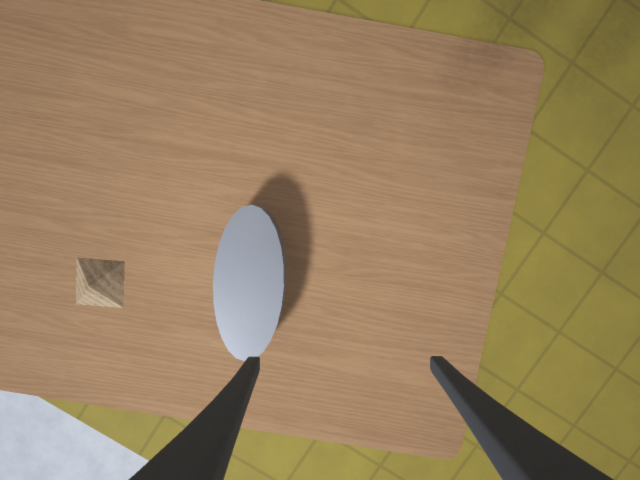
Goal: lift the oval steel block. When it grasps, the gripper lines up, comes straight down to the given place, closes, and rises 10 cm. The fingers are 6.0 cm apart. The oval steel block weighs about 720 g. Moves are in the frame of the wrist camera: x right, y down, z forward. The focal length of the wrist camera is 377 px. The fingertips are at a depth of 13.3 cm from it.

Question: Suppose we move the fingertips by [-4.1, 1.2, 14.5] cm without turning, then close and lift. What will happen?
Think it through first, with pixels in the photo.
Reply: Open fingertips: [235, 315] and [317, 315]
Their height above the table: -0.2 cm
Way in: a finger hits the oval steel block at [227, 323].
Answer: A finger hits the oval steel block on the way in.

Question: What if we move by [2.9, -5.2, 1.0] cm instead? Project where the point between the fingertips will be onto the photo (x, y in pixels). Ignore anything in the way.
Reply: [419, 218]

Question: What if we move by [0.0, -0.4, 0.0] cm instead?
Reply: [345, 350]

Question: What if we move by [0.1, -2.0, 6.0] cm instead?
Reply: [339, 285]

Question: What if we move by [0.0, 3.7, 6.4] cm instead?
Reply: [337, 393]

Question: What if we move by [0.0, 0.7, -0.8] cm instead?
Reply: [346, 391]

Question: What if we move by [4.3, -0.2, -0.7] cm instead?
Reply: [475, 365]

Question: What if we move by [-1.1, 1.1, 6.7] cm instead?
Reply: [316, 342]

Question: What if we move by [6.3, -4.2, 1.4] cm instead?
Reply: [503, 243]
